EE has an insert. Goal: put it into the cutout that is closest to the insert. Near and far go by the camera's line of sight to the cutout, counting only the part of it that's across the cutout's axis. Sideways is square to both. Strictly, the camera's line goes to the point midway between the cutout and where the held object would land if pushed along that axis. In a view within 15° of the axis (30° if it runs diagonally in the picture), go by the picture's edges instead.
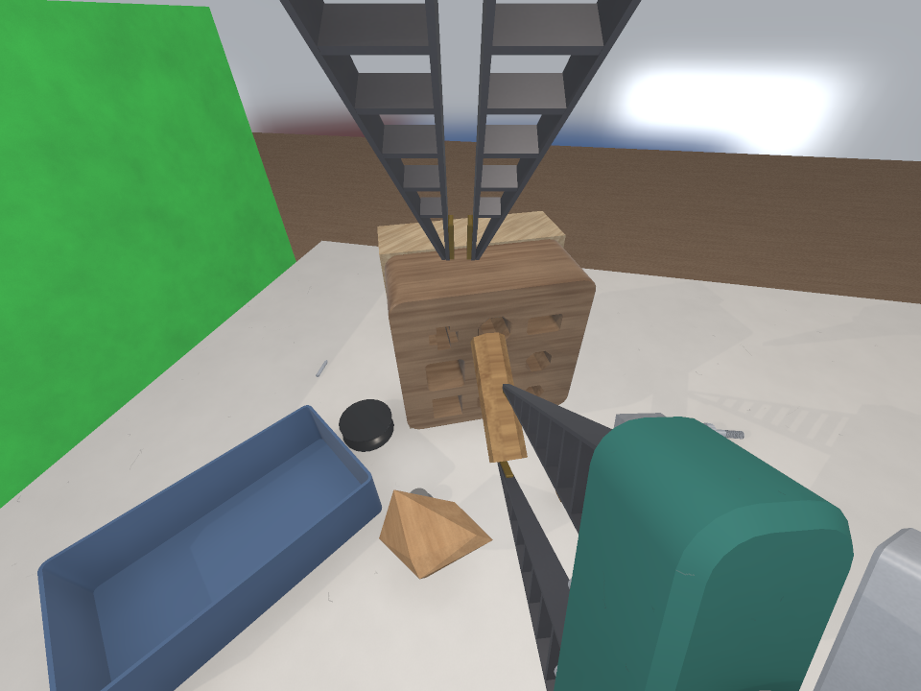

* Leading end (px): (487, 338)
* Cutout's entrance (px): (495, 331)
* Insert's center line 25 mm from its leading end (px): (493, 375)
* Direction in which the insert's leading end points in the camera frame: [-0.14, -0.95, 0.29]
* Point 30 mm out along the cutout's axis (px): (507, 361)
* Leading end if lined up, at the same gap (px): (497, 337)
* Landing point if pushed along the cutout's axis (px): (484, 332)
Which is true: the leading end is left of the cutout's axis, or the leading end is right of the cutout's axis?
Left
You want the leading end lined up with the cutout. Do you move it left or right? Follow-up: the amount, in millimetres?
6.5 mm right
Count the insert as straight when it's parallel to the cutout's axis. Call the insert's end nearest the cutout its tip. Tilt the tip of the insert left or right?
Left
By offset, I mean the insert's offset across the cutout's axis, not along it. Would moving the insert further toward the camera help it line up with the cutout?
No
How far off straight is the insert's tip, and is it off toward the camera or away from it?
30°, toward the camera
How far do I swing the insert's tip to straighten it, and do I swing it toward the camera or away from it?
30°, away from the camera
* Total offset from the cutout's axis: 7.2 mm
